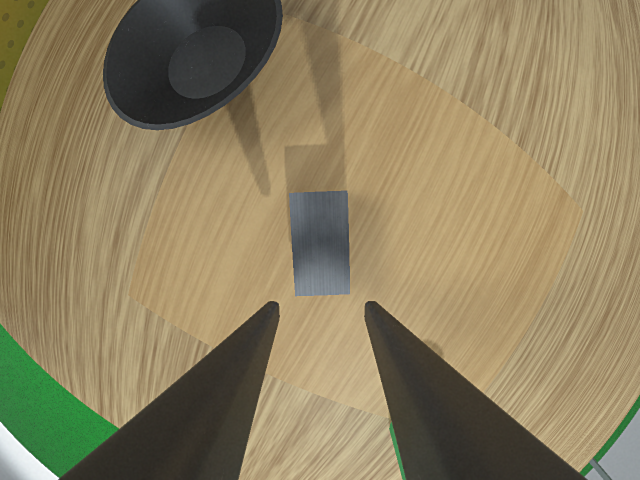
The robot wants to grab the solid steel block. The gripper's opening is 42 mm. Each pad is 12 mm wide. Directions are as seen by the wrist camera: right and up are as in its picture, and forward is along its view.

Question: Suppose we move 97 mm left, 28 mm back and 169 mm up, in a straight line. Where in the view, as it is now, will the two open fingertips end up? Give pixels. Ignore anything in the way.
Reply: (129, 21) and (187, 3)

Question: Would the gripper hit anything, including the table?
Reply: No

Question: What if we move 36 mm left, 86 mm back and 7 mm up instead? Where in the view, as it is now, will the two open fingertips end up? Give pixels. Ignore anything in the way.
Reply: (91, 355) and (247, 383)

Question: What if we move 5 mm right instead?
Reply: (289, 311) and (374, 310)
